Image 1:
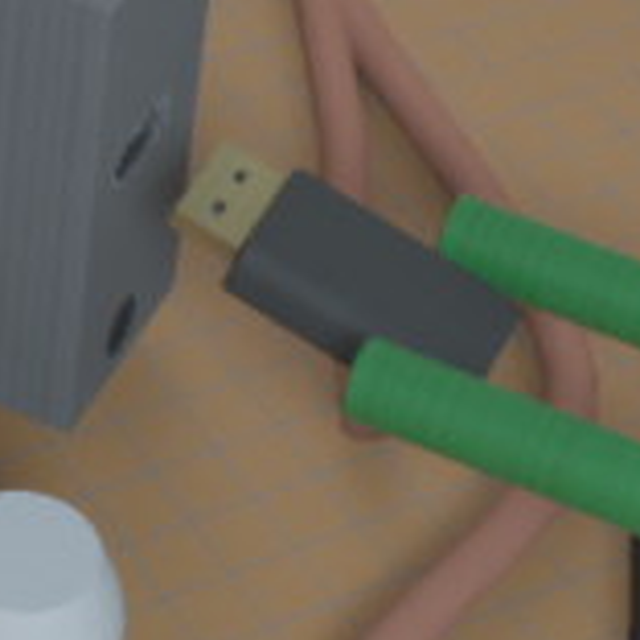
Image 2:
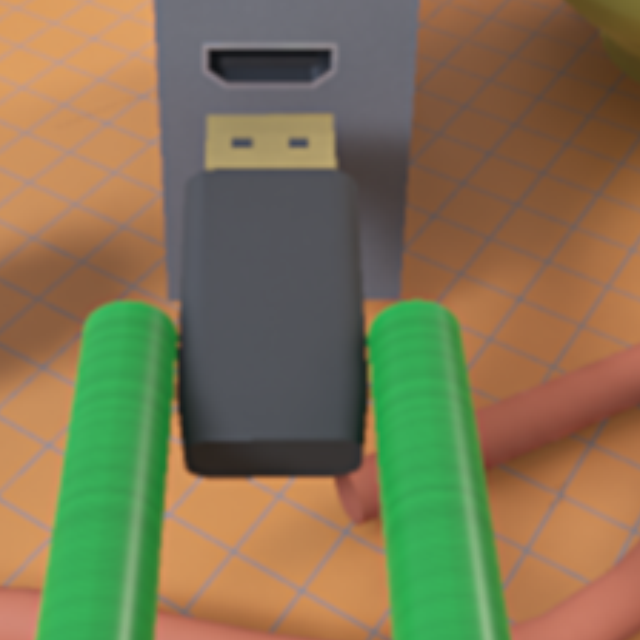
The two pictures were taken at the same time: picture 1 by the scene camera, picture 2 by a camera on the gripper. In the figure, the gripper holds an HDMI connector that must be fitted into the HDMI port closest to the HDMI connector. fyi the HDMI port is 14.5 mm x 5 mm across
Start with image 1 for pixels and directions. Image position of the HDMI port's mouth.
(141, 141)
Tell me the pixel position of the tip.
(191, 184)
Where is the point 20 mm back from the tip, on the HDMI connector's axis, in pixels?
(340, 276)
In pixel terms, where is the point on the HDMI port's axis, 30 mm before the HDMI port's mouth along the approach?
(380, 232)
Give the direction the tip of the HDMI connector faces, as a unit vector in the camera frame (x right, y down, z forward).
[-0.84, -0.51, 0.18]
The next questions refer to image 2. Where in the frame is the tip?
(269, 125)
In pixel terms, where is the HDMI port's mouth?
(269, 65)
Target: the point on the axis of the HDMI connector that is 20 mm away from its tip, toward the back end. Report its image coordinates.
(271, 277)
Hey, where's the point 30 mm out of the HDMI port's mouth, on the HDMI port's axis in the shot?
(270, 236)
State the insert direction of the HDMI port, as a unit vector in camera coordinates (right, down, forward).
[-0.03, -0.52, 0.86]
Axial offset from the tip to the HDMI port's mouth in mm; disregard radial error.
7 mm
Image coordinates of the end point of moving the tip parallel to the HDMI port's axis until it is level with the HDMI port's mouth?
(269, 91)
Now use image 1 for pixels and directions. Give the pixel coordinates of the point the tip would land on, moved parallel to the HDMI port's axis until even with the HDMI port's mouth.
(138, 164)
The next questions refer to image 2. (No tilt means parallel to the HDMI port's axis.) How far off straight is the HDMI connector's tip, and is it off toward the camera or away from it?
15°, toward the camera
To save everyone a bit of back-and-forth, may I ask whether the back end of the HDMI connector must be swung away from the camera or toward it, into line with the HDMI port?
Toward
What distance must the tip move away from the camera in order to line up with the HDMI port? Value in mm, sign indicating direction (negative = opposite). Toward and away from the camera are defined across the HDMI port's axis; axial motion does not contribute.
-4
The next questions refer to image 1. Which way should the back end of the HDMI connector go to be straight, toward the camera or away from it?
Toward the camera, by 11°.
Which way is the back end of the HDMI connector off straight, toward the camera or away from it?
Away from the camera, by 11°.
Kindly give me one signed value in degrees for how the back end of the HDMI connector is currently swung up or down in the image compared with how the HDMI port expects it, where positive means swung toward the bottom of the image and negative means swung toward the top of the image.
+11°
